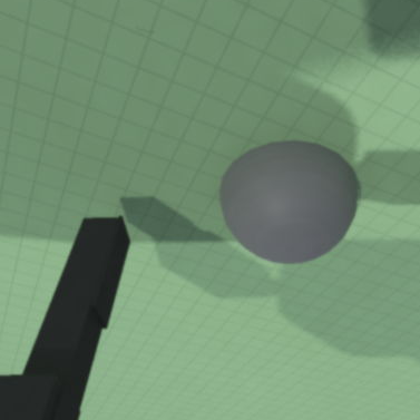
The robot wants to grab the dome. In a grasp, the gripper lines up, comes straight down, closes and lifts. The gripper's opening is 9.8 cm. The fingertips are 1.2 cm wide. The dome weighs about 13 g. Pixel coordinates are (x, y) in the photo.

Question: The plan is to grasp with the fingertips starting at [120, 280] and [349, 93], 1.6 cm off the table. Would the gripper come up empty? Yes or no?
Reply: Yes
